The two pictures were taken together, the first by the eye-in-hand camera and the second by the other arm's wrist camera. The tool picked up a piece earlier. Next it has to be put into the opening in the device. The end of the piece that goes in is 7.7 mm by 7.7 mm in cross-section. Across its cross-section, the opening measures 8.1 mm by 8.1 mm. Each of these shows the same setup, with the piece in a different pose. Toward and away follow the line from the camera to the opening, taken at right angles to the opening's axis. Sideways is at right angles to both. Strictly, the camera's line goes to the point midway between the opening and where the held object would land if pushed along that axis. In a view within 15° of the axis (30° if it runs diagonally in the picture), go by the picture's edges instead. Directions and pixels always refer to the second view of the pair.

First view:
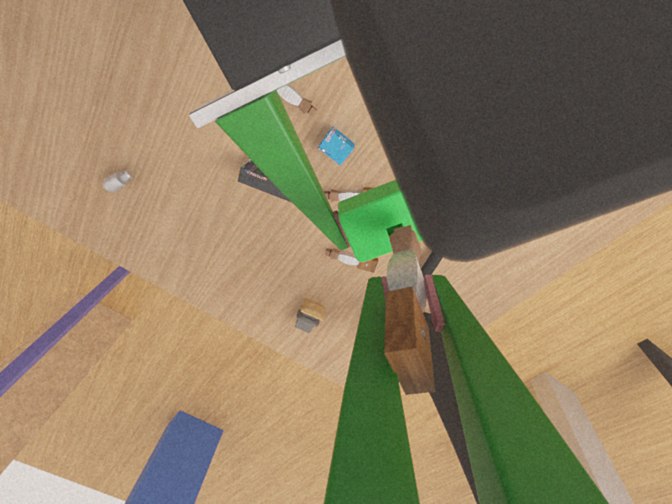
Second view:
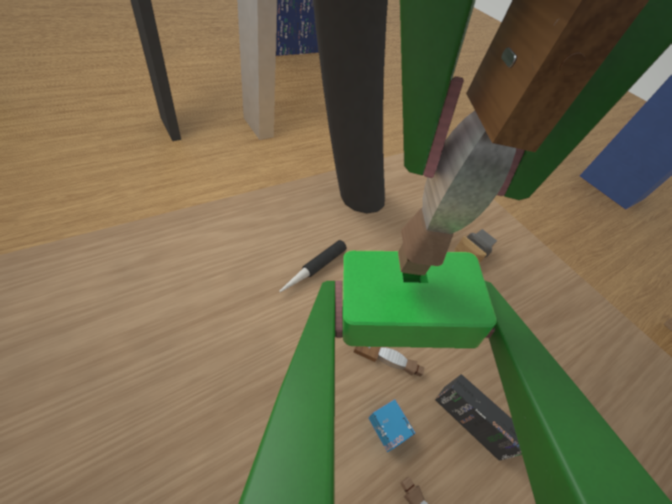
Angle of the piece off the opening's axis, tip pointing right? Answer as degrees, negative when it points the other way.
-11
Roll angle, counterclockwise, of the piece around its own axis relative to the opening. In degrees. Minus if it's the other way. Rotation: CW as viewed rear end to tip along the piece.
1
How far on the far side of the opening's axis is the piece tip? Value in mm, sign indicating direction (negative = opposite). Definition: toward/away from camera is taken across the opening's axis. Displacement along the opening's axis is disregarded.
-4
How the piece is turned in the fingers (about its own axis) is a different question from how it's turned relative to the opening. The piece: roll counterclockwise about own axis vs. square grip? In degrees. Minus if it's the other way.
21
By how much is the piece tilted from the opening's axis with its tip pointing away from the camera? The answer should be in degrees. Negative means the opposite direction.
-5
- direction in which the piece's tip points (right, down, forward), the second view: [-0.21, 0.64, 0.74]

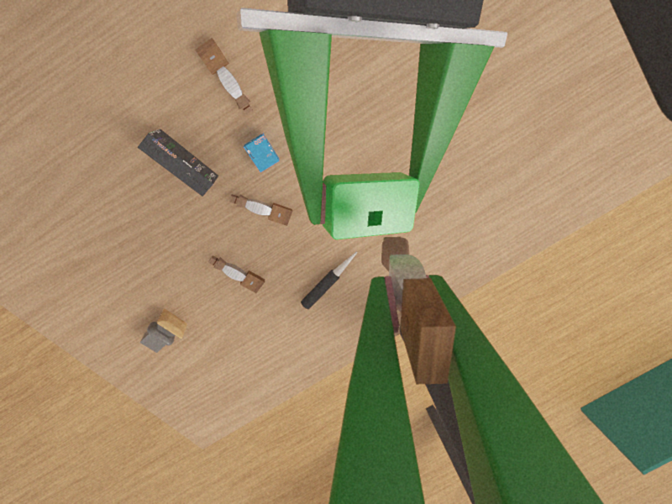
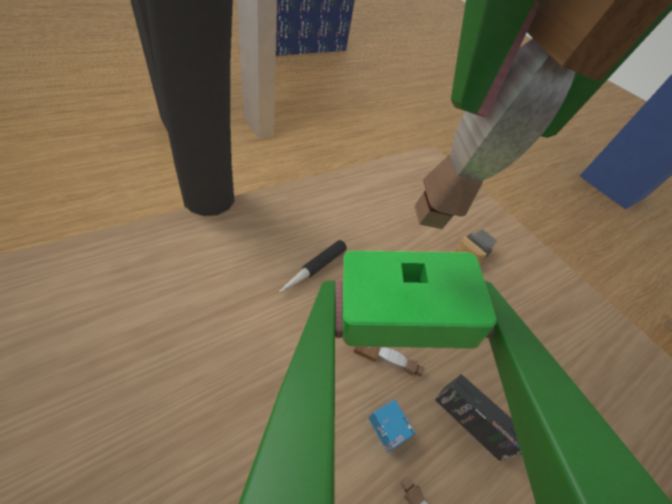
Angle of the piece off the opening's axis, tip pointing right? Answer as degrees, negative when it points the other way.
-18
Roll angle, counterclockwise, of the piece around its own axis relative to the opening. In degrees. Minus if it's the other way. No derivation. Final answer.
4
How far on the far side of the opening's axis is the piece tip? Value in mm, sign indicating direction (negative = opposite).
5
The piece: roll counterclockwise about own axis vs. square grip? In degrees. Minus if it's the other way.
0
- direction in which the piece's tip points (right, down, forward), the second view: [-0.32, 0.61, 0.73]

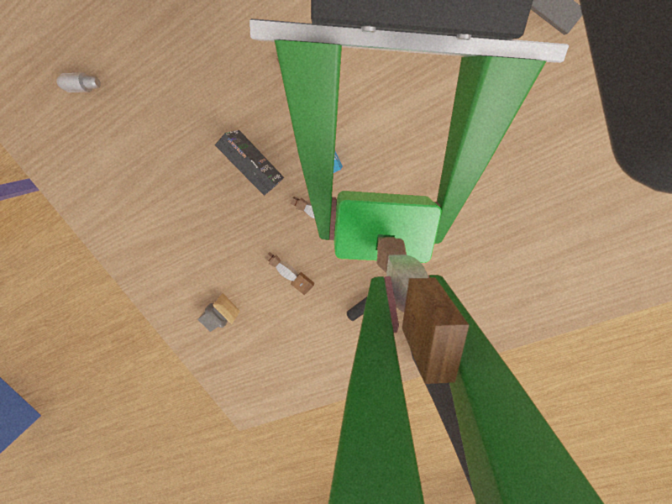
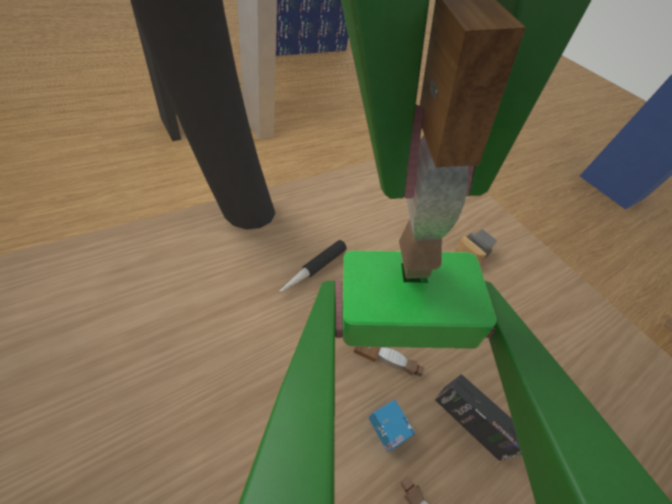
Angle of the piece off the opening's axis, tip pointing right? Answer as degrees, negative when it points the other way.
2
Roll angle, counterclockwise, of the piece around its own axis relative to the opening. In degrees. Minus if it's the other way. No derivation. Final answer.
3
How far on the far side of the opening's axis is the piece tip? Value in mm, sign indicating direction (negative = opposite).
0
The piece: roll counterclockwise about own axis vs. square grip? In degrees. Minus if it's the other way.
-4
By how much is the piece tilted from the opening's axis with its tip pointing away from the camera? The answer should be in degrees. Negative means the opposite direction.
1
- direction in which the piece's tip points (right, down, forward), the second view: [0.04, 0.64, 0.77]

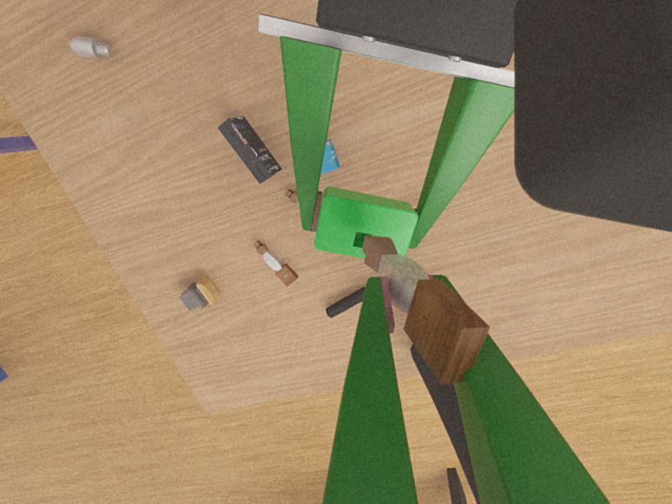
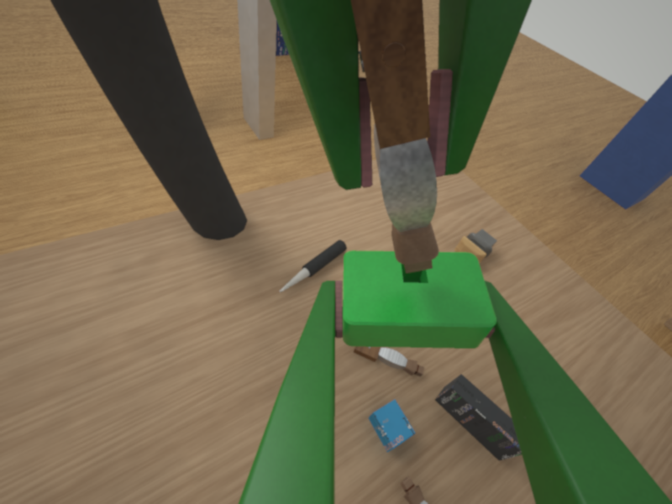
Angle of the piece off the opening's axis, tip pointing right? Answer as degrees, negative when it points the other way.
13
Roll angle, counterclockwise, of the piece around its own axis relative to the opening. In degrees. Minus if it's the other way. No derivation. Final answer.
3
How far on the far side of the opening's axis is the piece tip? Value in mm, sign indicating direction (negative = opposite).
-5
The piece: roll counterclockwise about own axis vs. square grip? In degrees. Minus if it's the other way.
-11
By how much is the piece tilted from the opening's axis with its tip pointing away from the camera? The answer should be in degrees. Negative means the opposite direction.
6
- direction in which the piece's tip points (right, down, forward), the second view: [0.26, 0.61, 0.75]

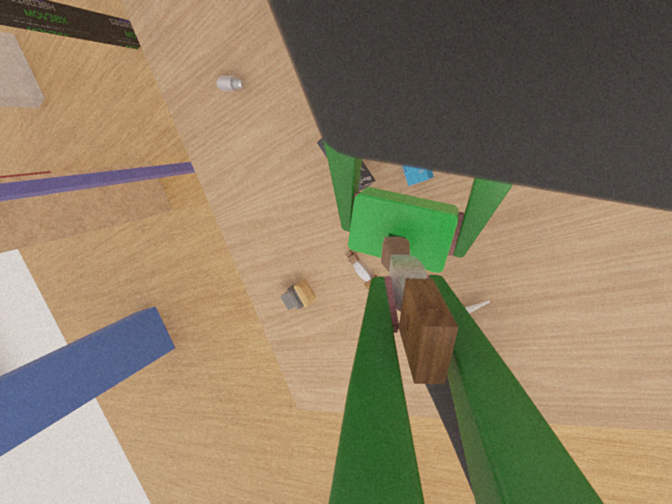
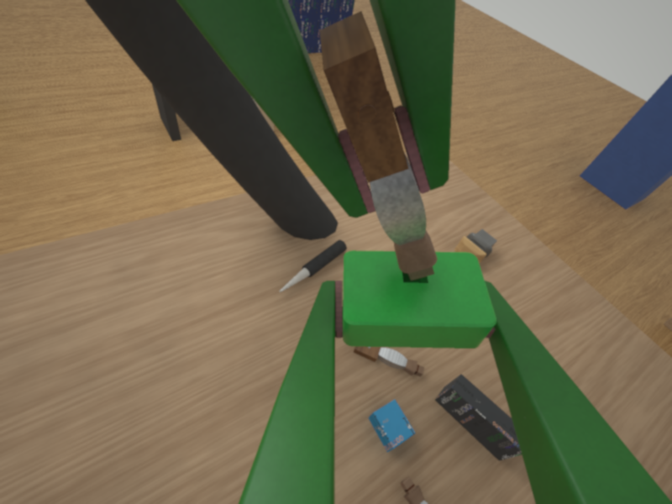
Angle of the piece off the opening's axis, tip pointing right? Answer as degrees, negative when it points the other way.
19
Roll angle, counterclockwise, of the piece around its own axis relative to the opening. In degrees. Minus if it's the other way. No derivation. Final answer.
5
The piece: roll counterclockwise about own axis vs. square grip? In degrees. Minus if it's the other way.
-4
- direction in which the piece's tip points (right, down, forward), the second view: [0.36, 0.60, 0.71]

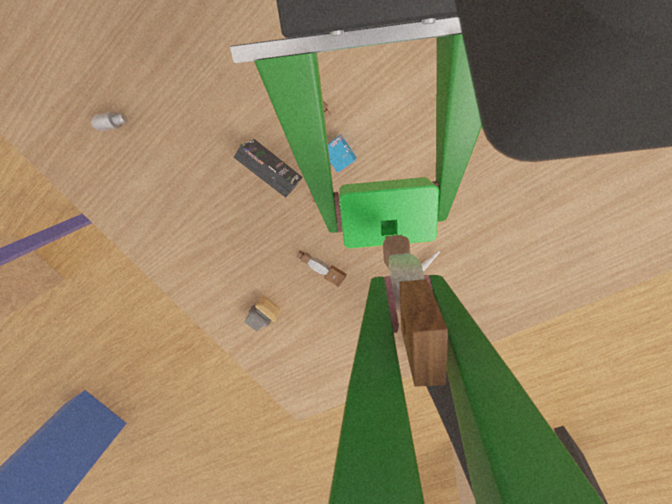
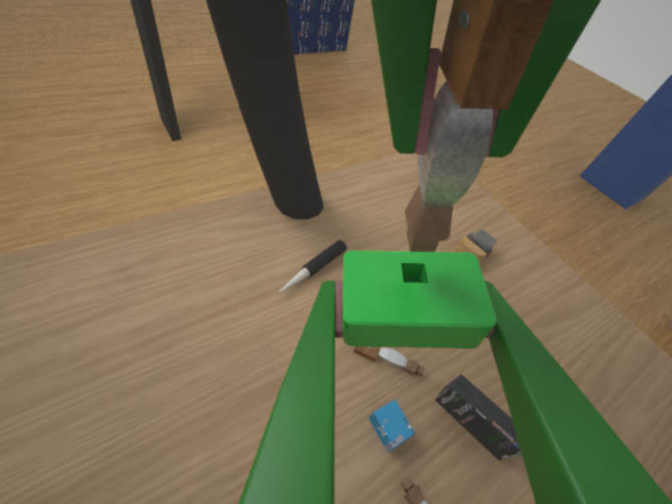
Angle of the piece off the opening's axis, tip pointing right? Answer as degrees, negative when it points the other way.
-1
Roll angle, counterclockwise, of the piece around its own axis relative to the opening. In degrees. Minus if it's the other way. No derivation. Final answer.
1
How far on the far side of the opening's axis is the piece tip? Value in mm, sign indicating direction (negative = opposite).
2
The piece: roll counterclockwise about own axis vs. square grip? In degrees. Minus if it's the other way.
5
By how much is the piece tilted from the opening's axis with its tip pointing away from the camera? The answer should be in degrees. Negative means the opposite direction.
-1
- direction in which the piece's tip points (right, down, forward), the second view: [-0.02, 0.65, 0.76]
